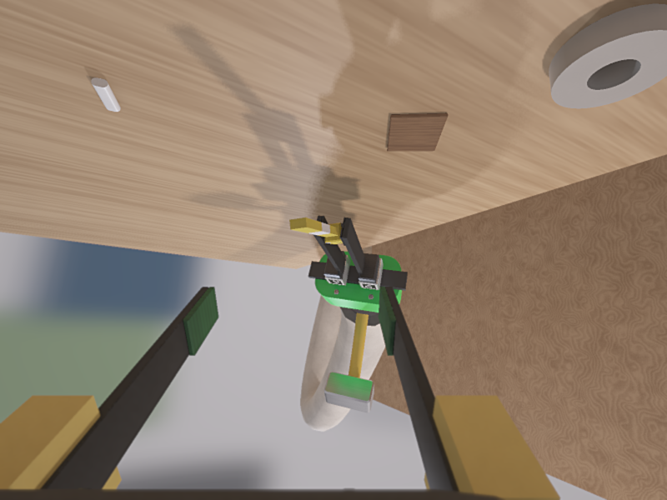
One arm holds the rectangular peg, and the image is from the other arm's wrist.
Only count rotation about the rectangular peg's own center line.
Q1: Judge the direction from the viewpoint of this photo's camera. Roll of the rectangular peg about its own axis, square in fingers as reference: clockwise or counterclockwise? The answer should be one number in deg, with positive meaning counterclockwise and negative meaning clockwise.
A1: 12
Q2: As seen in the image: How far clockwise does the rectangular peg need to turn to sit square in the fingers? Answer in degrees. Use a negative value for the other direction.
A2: 12
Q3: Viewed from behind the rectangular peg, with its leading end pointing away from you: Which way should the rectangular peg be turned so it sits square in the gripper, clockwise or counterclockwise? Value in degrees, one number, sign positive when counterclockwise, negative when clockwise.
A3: 12
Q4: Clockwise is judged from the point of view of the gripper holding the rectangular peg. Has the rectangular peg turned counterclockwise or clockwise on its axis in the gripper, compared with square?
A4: Clockwise
